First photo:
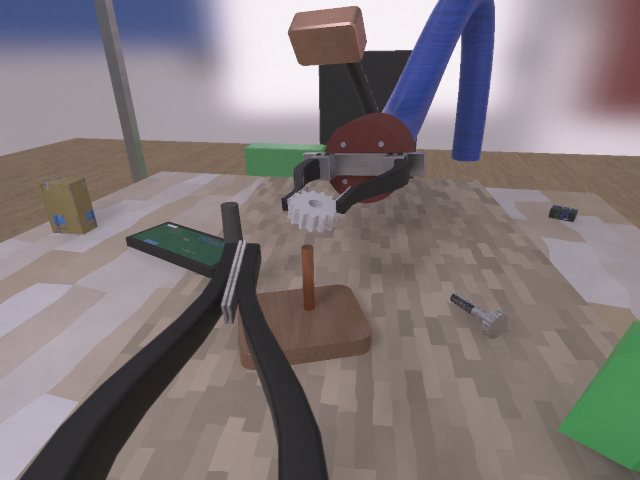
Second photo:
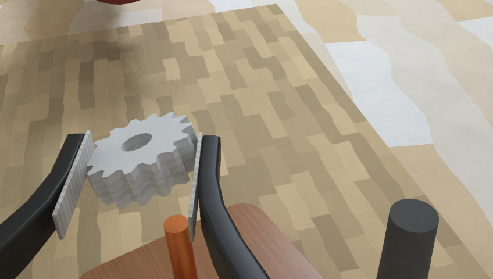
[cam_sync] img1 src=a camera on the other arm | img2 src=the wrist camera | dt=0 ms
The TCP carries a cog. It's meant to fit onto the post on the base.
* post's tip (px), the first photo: x=307, y=247
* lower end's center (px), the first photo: x=313, y=217
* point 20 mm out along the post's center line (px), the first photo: x=306, y=219
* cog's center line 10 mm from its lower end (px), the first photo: x=315, y=204
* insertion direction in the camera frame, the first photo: [0.01, 0.90, 0.43]
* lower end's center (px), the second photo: x=150, y=172
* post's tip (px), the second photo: x=175, y=223
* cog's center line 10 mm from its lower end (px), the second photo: x=137, y=144
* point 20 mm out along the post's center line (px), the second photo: x=166, y=176
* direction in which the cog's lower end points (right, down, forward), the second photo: [0.29, 0.83, 0.47]
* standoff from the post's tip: 21.7 mm
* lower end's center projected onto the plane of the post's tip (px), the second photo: x=161, y=224
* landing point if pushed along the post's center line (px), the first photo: x=313, y=248
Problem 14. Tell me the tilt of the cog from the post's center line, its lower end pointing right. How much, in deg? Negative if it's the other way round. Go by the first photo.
-10
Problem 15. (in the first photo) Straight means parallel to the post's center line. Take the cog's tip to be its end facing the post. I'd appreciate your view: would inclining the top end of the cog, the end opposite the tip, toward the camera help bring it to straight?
No
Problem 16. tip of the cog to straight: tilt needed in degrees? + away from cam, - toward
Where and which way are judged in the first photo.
-12°
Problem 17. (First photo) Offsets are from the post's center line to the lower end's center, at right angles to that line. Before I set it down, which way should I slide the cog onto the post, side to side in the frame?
Left
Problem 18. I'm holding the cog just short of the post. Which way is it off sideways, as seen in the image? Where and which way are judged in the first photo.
Right.
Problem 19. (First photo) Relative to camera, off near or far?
Near
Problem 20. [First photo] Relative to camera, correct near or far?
Far
